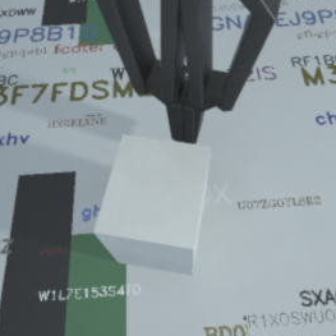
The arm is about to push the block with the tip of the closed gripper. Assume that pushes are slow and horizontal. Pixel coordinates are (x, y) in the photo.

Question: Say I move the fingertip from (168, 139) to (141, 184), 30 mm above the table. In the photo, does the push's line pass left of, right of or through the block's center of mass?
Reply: Left of it

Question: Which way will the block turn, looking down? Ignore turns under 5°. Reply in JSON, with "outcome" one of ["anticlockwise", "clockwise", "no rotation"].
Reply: {"outcome": "anticlockwise"}
